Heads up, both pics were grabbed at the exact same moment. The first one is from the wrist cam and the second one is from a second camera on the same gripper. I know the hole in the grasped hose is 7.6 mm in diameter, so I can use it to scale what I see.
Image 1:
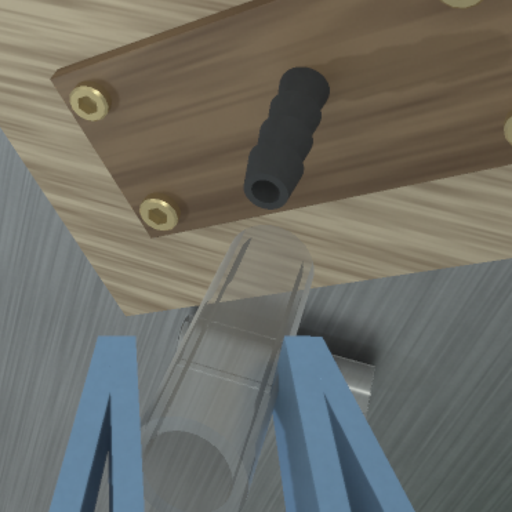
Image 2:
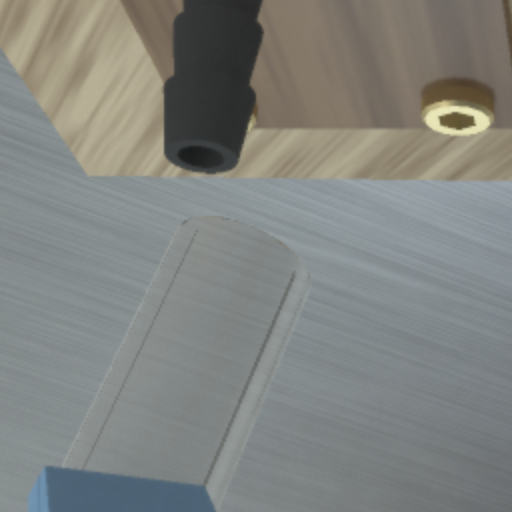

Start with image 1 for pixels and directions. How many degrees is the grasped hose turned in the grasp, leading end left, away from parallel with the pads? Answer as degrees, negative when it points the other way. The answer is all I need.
-21
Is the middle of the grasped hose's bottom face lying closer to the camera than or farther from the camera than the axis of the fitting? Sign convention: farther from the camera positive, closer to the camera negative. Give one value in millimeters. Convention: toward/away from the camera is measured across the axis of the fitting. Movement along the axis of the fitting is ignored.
2.8
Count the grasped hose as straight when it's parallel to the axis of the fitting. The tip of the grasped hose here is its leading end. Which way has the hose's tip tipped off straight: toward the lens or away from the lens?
Away from the lens, by 16°.
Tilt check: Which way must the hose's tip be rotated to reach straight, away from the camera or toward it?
The tip must be rotated 16° toward the camera.
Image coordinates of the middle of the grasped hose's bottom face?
(270, 263)
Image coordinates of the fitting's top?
(265, 191)
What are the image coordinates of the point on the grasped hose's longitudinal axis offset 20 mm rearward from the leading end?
(232, 357)
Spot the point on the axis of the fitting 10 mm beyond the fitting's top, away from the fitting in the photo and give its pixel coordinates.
(245, 246)
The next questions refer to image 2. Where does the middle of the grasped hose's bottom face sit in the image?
(243, 256)
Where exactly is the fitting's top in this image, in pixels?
(200, 157)
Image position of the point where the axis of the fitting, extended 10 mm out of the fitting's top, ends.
(184, 278)
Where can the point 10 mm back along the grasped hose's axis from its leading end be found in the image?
(190, 374)
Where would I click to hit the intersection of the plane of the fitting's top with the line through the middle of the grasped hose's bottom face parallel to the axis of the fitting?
(255, 153)
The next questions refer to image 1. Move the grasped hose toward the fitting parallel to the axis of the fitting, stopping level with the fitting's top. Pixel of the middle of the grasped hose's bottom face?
(286, 217)
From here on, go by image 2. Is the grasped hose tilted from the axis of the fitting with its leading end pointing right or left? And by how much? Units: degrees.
15° right
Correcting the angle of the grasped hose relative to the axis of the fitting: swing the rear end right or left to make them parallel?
Right
